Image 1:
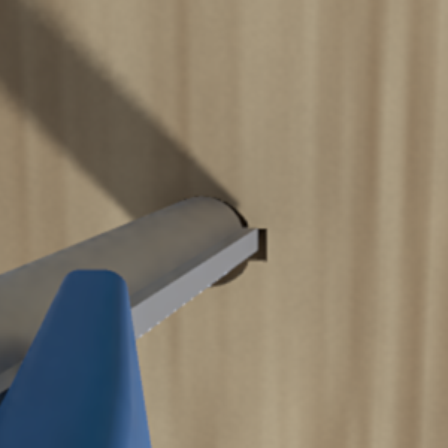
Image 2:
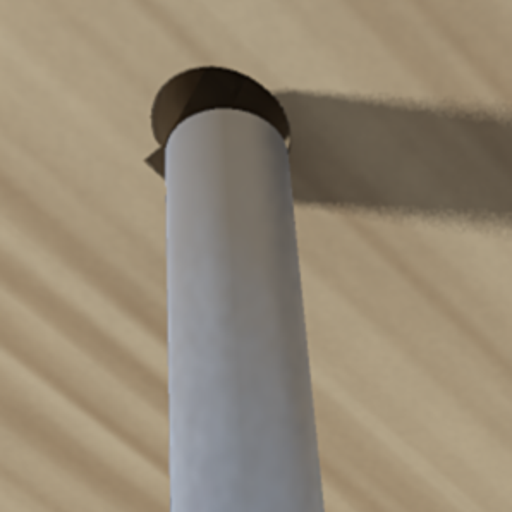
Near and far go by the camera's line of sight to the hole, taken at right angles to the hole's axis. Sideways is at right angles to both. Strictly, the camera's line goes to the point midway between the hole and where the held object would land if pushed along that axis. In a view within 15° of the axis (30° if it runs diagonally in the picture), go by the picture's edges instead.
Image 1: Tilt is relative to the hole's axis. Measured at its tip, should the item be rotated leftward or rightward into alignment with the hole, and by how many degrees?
Leftward, 8°

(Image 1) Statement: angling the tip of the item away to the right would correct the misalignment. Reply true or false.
false

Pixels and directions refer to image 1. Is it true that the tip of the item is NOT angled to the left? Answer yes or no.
yes

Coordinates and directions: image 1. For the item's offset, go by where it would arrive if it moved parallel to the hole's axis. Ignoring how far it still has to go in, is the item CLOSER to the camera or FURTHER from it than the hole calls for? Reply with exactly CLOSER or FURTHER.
CLOSER

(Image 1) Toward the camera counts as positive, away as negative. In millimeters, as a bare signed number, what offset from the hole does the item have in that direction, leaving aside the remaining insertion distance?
1

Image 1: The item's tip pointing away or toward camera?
away

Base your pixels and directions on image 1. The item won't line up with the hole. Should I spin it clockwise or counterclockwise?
Spin it 3° clockwise.
